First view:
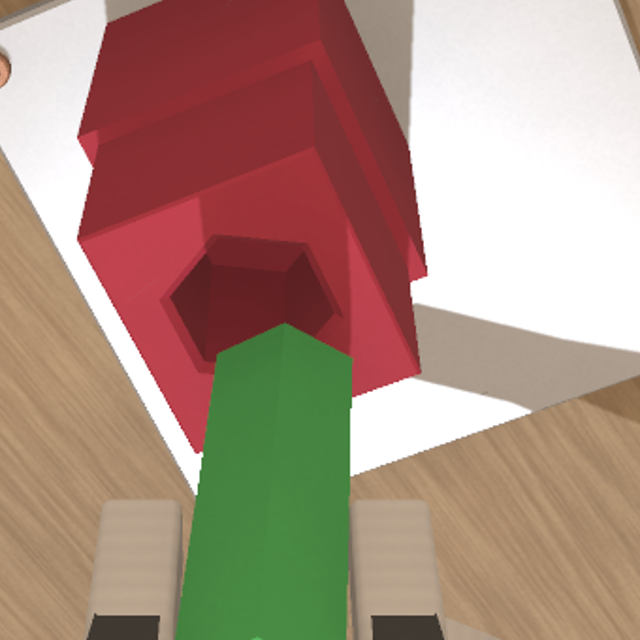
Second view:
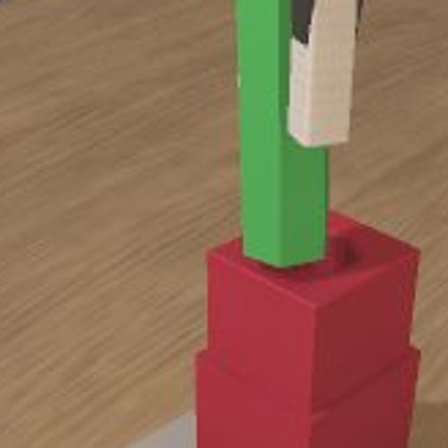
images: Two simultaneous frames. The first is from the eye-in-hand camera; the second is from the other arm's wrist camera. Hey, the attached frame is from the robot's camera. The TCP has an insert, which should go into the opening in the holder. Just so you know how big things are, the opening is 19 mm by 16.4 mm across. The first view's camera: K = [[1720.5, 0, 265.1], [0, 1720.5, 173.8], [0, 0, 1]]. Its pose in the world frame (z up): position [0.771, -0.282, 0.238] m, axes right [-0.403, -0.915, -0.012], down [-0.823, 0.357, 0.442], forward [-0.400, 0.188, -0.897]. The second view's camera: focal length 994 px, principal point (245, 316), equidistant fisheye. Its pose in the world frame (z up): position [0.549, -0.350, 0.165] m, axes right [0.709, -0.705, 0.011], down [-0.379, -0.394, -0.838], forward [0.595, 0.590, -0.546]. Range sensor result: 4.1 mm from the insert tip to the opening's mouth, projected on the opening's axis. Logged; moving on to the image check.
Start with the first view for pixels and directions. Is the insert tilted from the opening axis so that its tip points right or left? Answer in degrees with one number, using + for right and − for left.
3
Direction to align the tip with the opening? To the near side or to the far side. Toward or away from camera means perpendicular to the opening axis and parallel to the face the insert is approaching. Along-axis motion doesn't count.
near side
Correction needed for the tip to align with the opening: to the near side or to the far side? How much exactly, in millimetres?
near side, 7.9 mm
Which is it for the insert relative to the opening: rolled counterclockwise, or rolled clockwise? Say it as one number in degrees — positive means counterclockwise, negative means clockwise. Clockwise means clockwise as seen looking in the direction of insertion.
-24
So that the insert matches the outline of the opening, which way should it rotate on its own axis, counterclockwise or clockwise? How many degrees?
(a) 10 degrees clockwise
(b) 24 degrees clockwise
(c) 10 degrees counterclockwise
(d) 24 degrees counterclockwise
d
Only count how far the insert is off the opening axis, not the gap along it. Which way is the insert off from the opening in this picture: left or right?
right
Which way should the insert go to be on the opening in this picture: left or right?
left
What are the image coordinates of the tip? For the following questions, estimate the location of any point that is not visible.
(284, 388)
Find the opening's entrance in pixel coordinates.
(252, 309)
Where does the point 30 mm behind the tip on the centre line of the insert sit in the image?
(270, 561)
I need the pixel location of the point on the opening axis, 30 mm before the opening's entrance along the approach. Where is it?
(246, 465)
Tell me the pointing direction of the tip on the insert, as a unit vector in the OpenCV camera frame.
[0.06, -0.46, 0.89]
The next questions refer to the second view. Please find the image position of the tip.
(286, 246)
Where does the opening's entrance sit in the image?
(314, 248)
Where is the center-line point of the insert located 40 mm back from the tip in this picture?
(284, 42)
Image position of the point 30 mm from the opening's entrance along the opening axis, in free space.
(322, 107)
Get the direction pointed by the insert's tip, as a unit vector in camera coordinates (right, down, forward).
[0.02, 0.86, 0.52]
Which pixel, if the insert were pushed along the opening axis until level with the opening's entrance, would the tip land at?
(285, 264)
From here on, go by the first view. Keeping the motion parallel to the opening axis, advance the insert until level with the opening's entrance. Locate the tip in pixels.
(284, 368)
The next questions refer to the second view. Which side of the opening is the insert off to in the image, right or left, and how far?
Left, 5.6 mm
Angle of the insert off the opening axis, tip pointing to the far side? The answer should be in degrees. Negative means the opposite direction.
-2
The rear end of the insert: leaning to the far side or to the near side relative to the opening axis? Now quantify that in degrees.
far side, 2 degrees
